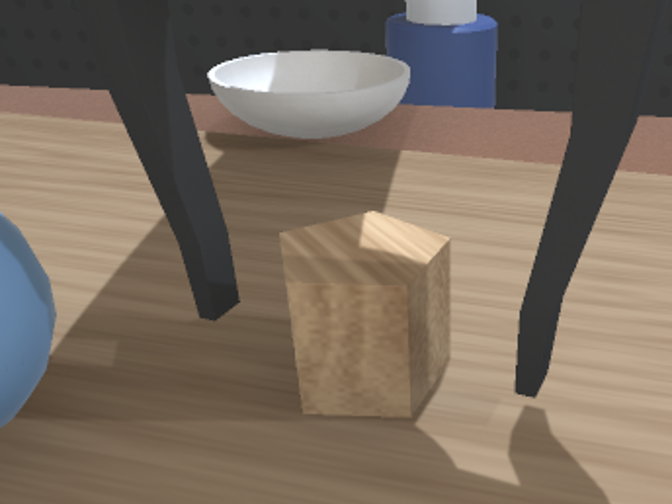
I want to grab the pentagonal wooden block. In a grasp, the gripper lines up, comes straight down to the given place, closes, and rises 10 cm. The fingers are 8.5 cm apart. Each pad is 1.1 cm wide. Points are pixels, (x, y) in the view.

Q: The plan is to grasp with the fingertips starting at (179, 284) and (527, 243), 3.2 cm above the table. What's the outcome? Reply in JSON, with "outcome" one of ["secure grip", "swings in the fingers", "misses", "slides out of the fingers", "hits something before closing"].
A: {"outcome": "secure grip"}
